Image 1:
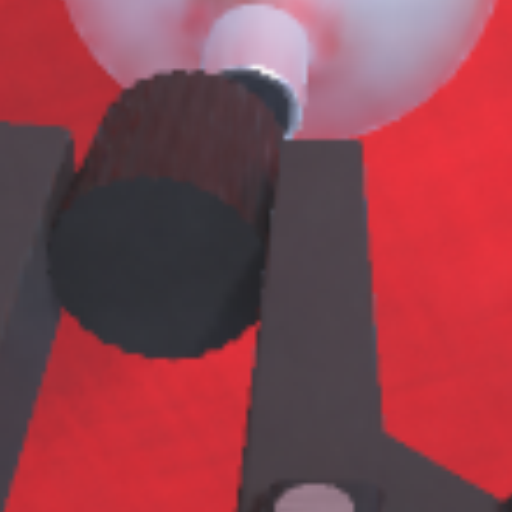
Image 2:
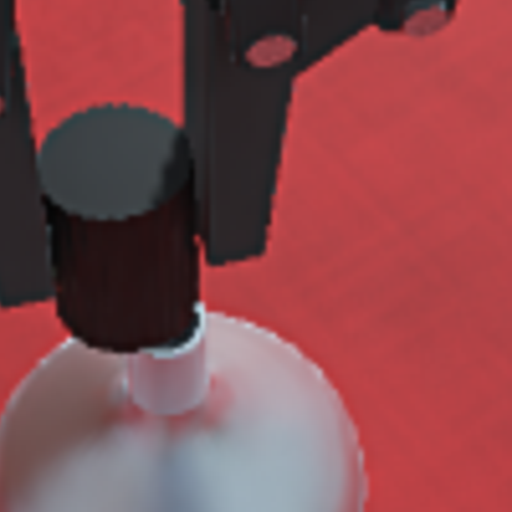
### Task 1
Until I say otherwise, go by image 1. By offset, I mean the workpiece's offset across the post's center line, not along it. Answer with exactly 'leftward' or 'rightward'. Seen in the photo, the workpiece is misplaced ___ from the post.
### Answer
leftward
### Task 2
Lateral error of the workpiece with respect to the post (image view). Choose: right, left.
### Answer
Left
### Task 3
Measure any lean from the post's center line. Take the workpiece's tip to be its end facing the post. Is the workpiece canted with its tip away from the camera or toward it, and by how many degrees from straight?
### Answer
Tip away from the camera, 6°
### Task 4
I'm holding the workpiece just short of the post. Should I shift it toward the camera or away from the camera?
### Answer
I should shift it toward the camera.
